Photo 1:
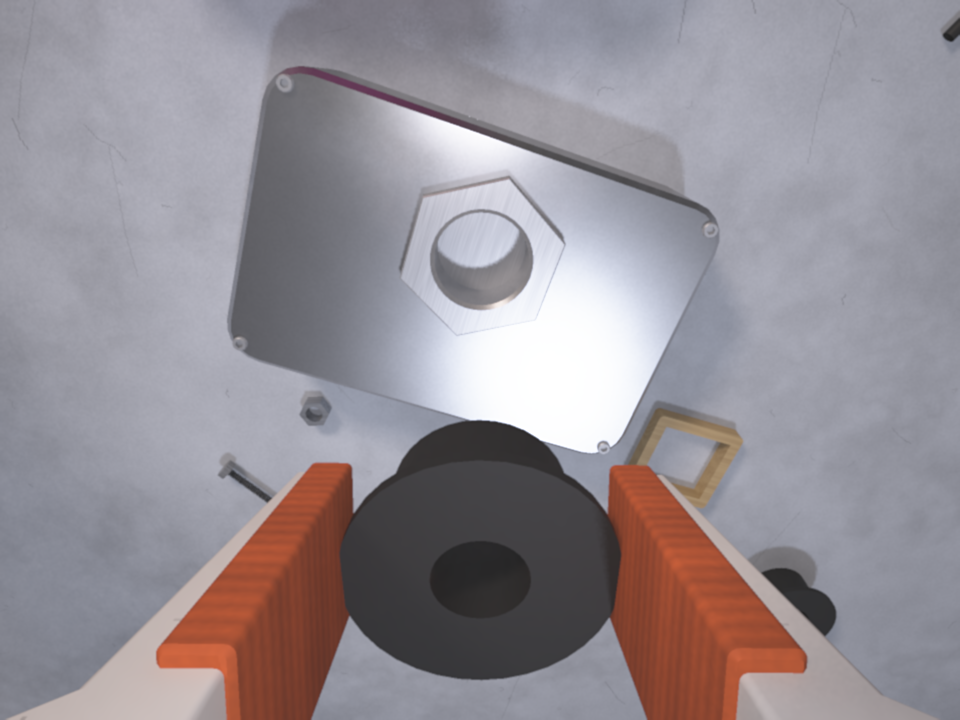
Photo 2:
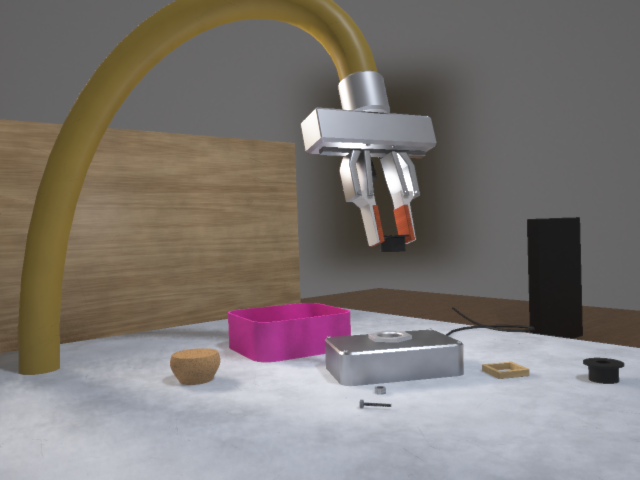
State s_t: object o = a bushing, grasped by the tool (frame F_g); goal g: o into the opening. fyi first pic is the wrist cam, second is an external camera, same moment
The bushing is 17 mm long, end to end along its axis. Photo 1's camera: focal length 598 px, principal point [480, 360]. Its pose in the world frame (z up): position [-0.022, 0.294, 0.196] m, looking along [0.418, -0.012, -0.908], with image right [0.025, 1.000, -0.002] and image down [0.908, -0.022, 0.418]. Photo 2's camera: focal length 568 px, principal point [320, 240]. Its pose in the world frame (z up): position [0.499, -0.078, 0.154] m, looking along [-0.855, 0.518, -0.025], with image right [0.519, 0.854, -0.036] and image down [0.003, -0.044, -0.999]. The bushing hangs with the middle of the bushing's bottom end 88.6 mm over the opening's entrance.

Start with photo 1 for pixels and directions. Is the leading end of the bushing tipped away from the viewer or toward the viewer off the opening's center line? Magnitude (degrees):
1° away
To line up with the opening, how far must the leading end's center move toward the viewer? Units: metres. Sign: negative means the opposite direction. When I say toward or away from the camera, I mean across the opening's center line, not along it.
0.0111
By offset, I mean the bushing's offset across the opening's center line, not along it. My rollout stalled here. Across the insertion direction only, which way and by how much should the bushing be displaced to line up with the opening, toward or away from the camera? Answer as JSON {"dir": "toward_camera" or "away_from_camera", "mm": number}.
{"dir": "toward_camera", "mm": 11.1}
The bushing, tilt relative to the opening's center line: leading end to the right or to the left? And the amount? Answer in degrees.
0°
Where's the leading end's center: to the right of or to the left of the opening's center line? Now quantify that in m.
0.0003 m left
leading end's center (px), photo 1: [480, 495]
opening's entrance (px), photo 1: [481, 261]
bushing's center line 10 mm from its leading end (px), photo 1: [480, 541]
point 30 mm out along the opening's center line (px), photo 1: [481, 296]
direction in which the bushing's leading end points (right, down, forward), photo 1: [0.00, -0.41, 0.91]
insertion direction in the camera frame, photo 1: [0.00, -0.42, 0.91]
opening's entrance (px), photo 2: [389, 334]
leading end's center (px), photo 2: [393, 251]
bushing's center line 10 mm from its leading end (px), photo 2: [392, 241]
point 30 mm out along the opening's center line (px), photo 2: [388, 306]
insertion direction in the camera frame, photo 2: [0.04, 1.00, 0.03]
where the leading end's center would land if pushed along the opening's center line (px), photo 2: [396, 336]
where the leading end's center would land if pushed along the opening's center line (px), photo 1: [480, 300]
